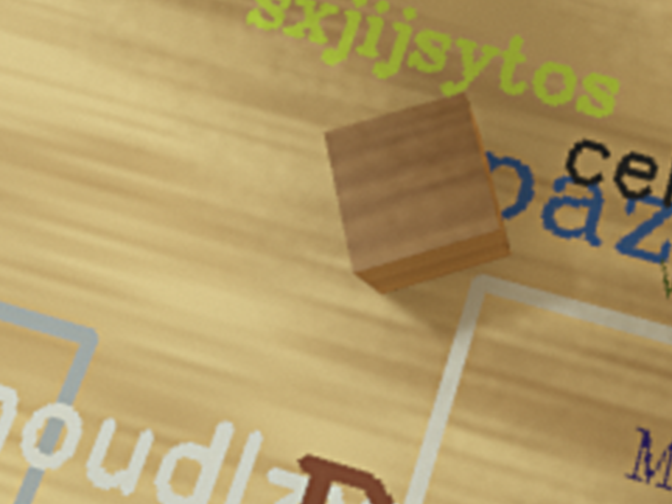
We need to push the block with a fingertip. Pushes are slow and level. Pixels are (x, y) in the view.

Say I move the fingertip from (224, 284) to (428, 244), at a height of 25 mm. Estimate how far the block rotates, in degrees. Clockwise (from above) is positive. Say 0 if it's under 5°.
-54
